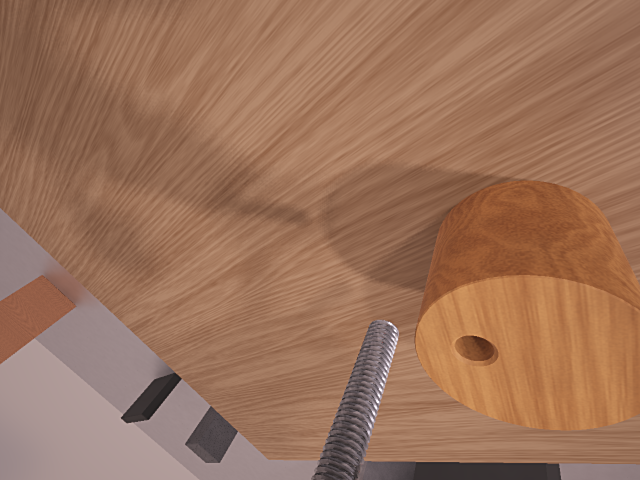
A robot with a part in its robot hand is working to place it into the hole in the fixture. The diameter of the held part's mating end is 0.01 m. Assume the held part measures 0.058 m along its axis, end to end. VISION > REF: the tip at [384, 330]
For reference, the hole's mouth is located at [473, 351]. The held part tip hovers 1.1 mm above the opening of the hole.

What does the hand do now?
Shift the part 27 mm right. Then push it straight in.
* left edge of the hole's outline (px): [454, 346]
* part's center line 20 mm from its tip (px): [367, 382]
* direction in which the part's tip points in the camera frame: [0.38, -0.52, 0.76]
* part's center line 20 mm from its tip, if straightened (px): [367, 383]
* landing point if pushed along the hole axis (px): [385, 327]
